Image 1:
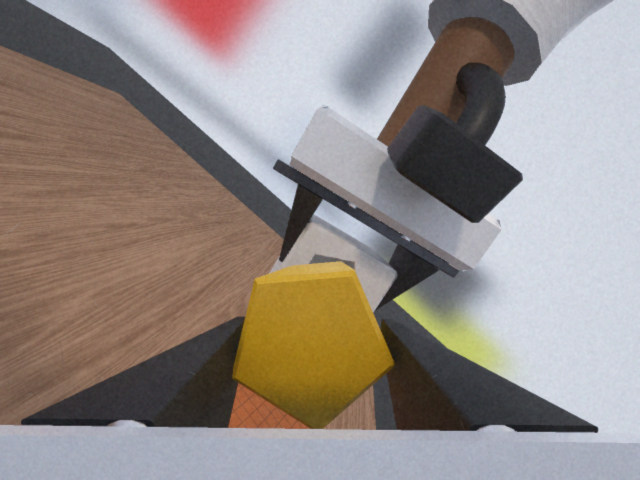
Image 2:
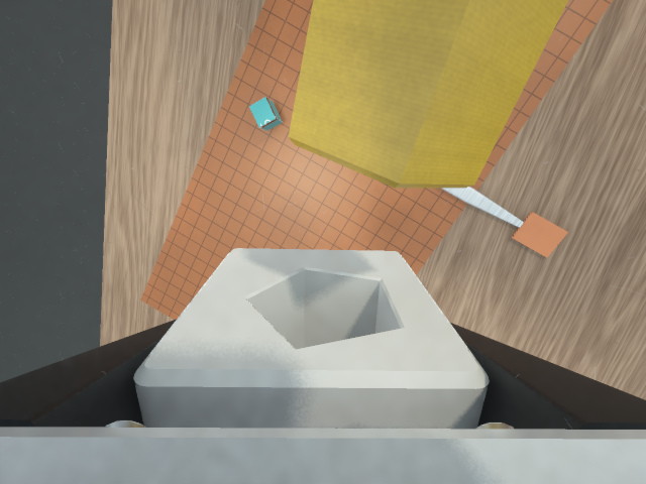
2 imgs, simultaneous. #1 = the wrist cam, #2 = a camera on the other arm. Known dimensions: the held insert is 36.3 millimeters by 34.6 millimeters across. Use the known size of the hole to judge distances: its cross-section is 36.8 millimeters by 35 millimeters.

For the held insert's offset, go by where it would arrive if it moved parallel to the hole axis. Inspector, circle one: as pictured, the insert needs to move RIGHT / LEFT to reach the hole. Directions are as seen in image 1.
Right

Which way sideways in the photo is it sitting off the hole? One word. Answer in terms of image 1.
left

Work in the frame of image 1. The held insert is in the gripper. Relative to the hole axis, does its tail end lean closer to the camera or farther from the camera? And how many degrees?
closer, 16 degrees

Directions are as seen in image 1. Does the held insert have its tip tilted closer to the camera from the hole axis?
no

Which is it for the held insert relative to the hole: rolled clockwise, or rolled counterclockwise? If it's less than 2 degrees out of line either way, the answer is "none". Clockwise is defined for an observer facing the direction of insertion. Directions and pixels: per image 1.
counterclockwise

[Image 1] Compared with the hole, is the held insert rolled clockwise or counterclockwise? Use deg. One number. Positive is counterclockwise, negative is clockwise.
18

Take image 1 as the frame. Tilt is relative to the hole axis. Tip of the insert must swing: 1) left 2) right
1

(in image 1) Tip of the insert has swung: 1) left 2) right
2

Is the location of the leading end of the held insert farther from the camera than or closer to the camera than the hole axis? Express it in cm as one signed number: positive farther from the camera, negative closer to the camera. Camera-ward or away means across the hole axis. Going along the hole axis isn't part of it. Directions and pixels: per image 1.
-0.81

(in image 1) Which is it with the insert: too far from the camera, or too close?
Too close to the camera, 8.1 mm.
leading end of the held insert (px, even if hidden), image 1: (319, 297)
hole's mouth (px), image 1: (328, 284)
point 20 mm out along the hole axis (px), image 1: (331, 298)
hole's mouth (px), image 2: (325, 298)
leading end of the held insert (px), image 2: (377, 160)
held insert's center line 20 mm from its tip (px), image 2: (415, 47)
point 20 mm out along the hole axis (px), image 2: (328, 219)
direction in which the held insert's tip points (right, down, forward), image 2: [-0.24, 0.85, 0.47]
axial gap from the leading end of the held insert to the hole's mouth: 3.32 cm
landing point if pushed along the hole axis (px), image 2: (366, 303)
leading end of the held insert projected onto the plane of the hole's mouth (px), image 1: (315, 273)
